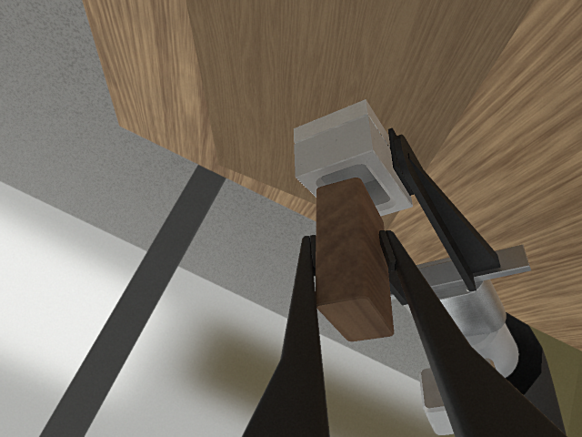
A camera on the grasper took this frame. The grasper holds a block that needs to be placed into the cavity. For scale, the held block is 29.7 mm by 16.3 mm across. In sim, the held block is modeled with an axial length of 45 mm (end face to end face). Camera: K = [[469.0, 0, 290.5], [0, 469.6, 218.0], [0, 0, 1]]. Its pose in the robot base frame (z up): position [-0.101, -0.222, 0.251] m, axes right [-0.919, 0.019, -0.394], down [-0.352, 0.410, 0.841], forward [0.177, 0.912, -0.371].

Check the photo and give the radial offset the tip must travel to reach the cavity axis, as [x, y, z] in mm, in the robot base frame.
[-3.7, 6.2, -1.0]

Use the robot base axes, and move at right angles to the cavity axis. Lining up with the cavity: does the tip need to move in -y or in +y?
+y

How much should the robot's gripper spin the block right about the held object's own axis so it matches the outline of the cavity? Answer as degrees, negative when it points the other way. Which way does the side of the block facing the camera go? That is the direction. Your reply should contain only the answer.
-5

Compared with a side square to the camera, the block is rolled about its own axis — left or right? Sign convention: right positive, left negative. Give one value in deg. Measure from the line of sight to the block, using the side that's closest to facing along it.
-18

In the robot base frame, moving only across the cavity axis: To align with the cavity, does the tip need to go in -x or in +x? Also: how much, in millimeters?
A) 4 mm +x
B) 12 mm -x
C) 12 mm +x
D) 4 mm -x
D

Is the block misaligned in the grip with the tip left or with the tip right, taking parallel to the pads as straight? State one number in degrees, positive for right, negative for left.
5

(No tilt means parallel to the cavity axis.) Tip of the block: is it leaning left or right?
Right.

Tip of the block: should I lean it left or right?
Left.

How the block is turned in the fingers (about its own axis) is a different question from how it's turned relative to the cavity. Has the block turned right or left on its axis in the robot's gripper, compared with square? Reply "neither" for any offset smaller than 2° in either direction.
left

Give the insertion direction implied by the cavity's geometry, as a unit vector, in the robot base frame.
[0.42, 0.10, -0.90]

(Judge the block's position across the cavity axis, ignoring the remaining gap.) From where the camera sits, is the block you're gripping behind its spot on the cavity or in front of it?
In front

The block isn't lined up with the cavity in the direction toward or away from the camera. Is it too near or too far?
Too near

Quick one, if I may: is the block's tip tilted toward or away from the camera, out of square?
Away

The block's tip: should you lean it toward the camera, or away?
toward

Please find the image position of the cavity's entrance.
(357, 193)

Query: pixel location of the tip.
(351, 206)

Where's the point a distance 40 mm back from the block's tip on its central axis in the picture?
(356, 307)

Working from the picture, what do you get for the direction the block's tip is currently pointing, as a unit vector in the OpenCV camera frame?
[0.04, -0.80, 0.59]

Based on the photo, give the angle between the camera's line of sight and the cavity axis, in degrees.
58°

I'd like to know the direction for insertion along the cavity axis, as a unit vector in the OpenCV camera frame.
[-0.03, -0.87, 0.50]

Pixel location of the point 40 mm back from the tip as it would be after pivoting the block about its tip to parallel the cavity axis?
(362, 313)

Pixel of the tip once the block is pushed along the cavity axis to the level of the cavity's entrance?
(349, 184)

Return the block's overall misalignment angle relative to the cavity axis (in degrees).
7°
